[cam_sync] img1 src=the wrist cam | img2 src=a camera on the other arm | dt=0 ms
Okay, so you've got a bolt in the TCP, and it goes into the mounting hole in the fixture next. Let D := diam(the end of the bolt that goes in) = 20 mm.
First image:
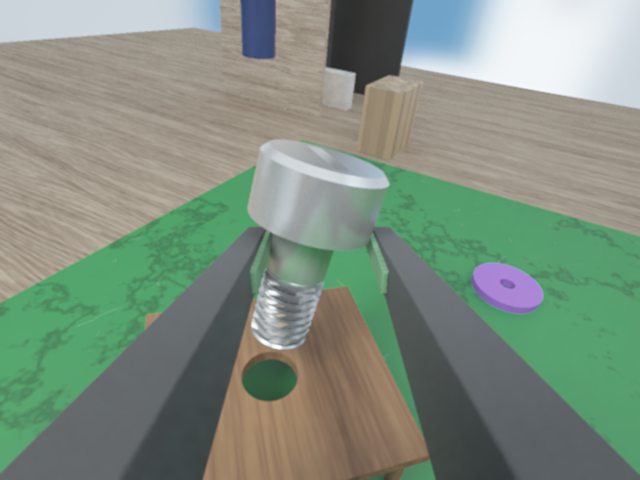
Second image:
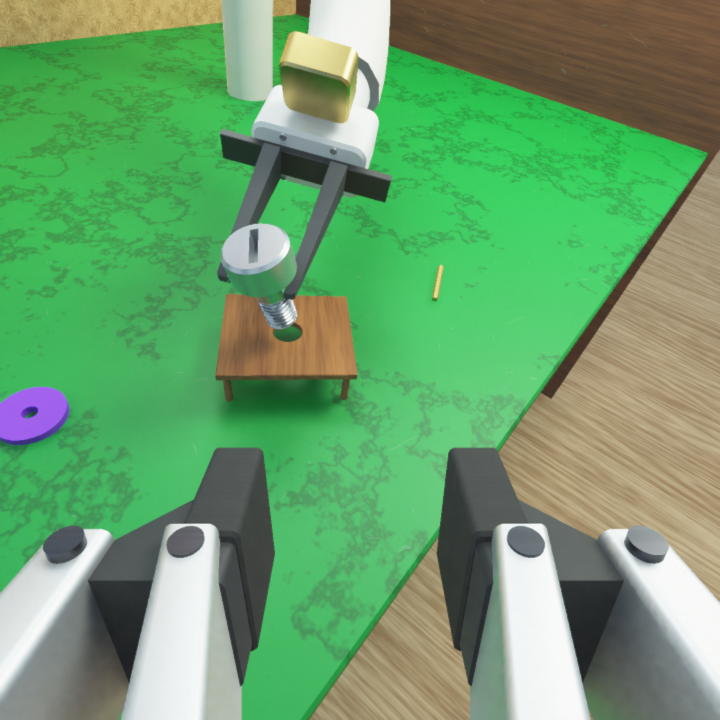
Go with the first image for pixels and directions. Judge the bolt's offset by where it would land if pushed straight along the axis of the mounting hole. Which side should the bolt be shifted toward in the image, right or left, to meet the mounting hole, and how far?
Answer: Left, 2.6 mm

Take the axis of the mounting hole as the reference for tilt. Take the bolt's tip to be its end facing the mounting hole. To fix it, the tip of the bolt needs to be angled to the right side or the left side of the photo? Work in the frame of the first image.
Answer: It needs to be angled to the right side.

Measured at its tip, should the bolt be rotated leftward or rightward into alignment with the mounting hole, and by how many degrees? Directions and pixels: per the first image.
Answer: Rightward, 12°

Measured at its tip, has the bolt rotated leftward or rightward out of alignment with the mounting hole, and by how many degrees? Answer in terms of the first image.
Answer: Leftward, 12°

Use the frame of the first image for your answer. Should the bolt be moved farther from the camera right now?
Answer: No

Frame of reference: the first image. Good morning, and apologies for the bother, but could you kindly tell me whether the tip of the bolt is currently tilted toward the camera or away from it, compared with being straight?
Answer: Toward

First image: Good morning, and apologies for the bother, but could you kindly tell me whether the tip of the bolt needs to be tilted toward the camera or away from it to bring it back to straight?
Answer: Away

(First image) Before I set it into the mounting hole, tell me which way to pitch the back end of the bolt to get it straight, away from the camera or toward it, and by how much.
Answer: Toward the camera by 11°
